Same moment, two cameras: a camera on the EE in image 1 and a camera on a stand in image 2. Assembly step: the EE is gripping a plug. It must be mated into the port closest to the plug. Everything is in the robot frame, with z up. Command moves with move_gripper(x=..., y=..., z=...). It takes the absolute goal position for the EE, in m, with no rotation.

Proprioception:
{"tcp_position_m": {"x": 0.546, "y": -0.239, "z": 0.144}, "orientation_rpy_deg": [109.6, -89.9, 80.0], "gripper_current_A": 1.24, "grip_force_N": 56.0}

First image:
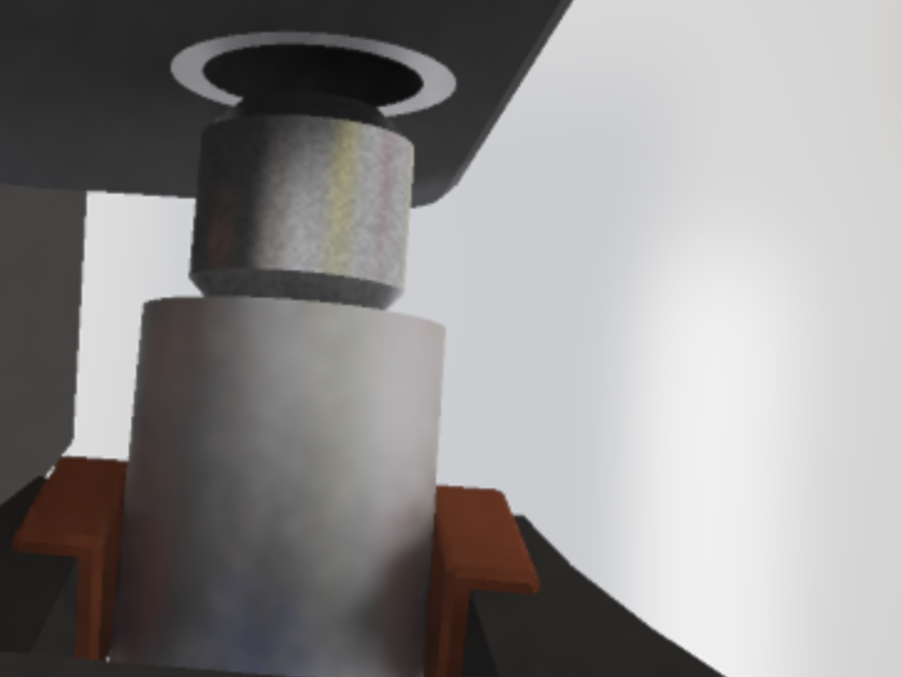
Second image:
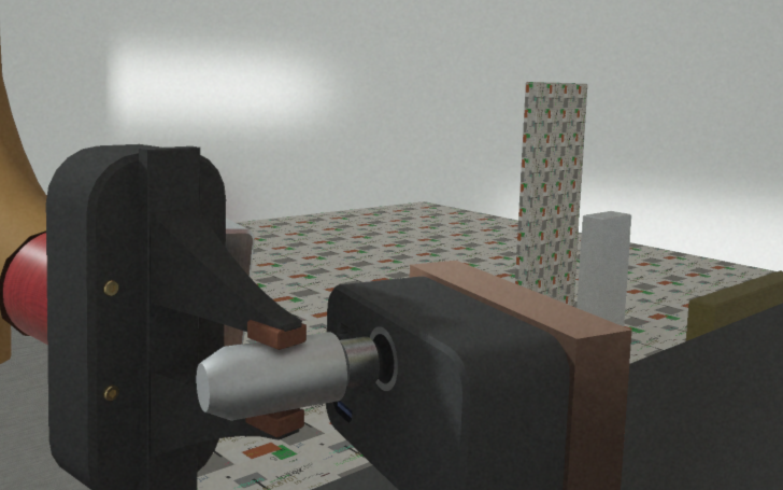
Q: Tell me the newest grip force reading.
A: 56.0 N
